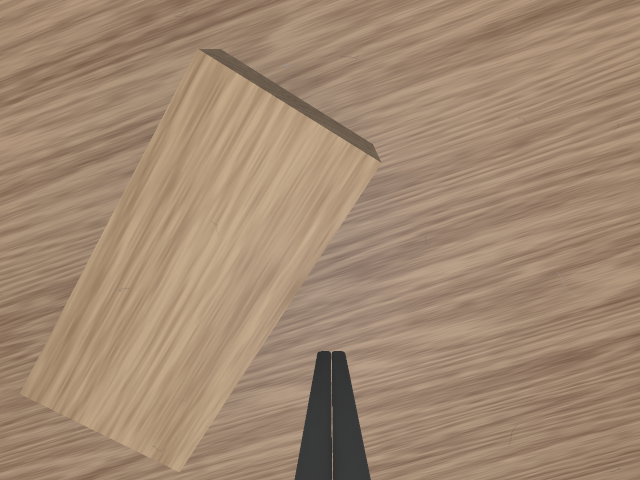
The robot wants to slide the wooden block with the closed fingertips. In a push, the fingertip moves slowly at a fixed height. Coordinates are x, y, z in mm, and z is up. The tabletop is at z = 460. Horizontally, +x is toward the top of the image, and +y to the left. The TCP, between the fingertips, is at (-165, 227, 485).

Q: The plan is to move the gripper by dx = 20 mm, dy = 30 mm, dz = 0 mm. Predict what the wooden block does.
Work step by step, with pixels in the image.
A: The push goes from (331, 359) to (219, 292).
In the image, it goes mostly left.
The center of mass is at (199, 266). Projected to the push's height, it's at (191, 280).
The push's line passes through the center of mass.
Pushing left, through the center of mass, slides it with almost no turn.
Answer: It slides along with almost no turn.
